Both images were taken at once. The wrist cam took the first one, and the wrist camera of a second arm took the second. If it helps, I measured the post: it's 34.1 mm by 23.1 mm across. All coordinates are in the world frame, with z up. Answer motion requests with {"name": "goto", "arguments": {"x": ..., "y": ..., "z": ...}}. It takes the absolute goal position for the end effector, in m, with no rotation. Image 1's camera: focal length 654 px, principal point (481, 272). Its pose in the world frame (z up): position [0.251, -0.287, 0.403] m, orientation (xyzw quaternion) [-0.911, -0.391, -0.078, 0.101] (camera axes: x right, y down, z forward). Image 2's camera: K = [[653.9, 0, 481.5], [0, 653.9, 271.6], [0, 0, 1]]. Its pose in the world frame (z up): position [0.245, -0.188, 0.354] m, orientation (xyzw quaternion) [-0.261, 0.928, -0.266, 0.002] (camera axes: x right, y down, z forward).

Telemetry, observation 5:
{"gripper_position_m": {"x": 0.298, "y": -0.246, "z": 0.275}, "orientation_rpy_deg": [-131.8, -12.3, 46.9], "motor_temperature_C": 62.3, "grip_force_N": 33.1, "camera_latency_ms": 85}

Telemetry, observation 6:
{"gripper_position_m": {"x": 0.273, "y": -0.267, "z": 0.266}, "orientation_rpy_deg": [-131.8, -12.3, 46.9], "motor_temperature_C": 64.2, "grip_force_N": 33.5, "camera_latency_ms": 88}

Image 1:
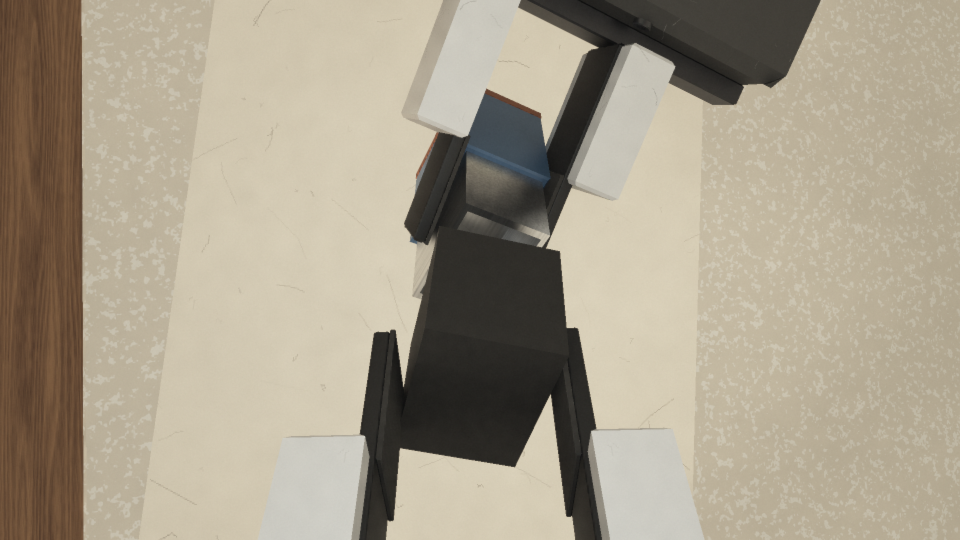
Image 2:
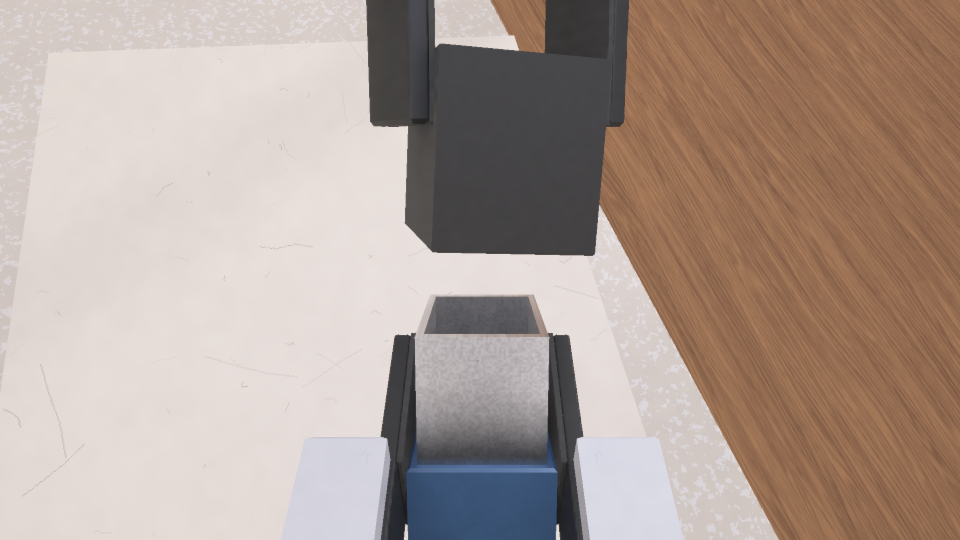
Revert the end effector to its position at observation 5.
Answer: {"name": "goto", "arguments": {"x": 0.298, "y": -0.246, "z": 0.275}}
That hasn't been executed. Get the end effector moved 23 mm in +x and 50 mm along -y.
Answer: {"name": "goto", "arguments": {"x": 0.296, "y": -0.317, "z": 0.266}}
